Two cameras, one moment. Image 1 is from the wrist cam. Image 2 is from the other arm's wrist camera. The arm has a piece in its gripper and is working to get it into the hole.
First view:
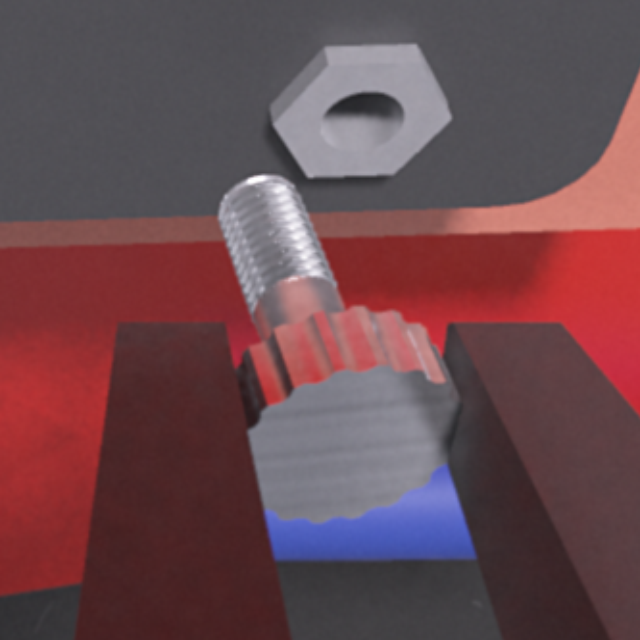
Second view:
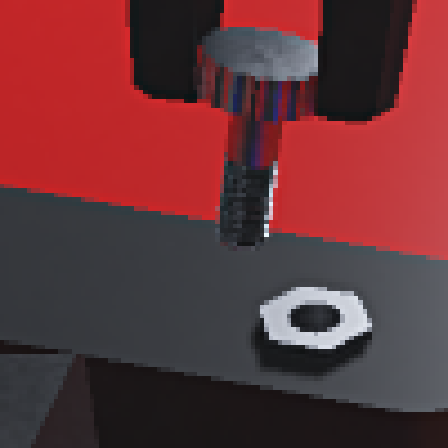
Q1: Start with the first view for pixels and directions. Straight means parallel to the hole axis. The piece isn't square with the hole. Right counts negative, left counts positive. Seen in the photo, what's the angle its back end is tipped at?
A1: -8.0°
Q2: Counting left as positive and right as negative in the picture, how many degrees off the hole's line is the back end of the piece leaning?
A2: -8.0°
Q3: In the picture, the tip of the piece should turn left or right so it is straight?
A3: right
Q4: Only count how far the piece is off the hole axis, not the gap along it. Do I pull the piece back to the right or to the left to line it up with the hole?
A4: right
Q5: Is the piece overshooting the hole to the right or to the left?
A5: left
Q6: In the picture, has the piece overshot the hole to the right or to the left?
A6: It has overshot to the left.
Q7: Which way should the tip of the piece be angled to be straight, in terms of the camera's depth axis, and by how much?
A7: Toward the camera, 5.3°
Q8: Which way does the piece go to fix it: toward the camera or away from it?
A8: Away from the camera, 2.9 mm.
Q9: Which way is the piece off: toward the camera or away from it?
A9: Toward the camera, 2.9 mm.
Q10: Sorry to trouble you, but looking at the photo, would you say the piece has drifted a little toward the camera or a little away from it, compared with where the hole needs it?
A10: toward
